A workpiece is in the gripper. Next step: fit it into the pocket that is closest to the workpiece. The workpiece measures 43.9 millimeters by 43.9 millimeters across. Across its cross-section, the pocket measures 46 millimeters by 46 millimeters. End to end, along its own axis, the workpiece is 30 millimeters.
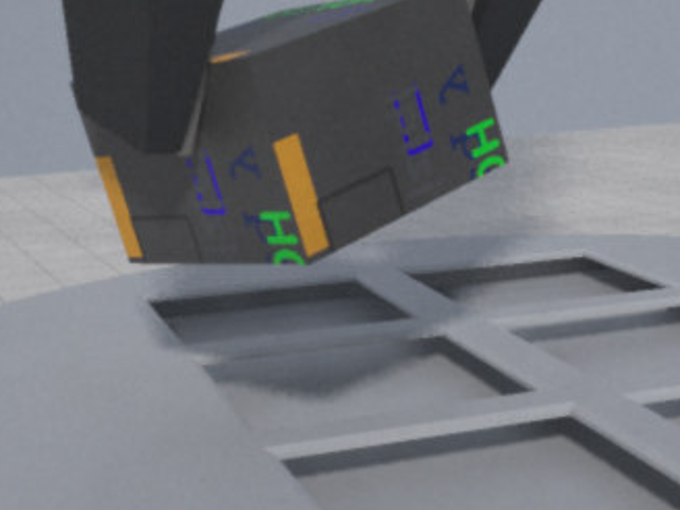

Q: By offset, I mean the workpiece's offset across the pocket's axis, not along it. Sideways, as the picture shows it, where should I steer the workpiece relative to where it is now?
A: Further right
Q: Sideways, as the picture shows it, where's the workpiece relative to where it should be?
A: Too far left
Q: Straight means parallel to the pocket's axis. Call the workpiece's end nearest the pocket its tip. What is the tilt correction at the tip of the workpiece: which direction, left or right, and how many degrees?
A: Left, 13.6°
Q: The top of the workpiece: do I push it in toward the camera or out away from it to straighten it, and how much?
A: Out away from the camera, 3.7 degrees
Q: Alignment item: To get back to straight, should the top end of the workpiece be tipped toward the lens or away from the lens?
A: The top end should be tipped 3.7° away from the lens.
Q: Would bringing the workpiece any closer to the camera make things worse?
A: Yes
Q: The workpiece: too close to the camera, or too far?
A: Too close
